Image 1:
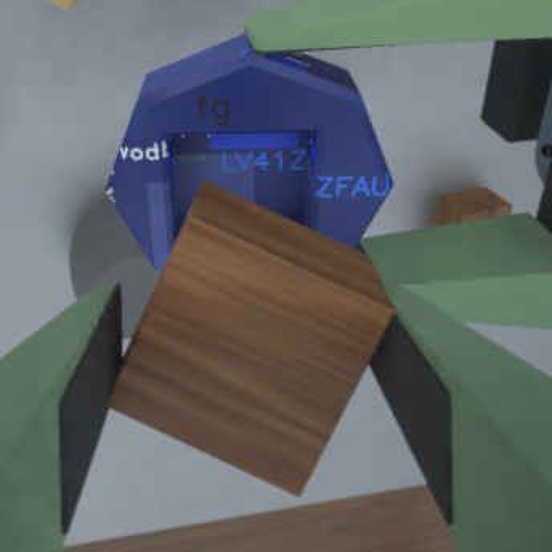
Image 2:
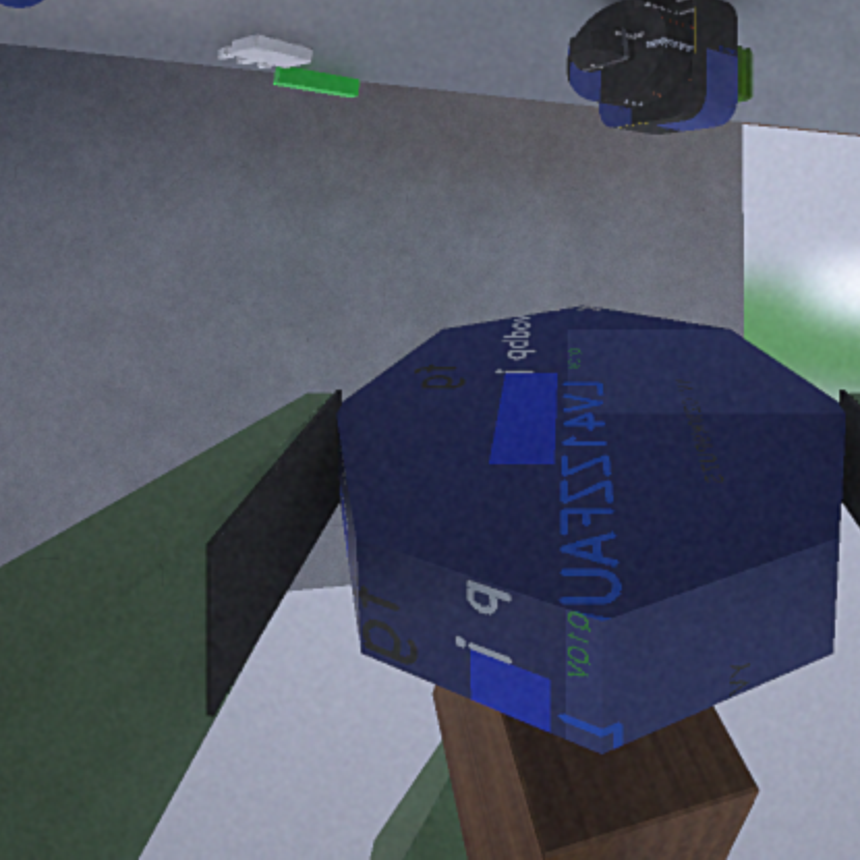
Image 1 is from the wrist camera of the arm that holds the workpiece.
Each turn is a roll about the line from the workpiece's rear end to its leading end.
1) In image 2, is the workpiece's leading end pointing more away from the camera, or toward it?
Toward

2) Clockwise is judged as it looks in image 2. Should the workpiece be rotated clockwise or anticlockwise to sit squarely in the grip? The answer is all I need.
Clockwise

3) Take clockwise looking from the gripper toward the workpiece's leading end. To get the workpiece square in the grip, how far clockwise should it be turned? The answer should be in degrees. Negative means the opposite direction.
-25

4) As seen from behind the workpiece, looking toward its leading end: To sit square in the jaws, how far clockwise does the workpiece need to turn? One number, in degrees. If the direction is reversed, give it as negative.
-25

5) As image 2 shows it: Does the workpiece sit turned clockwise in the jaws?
No
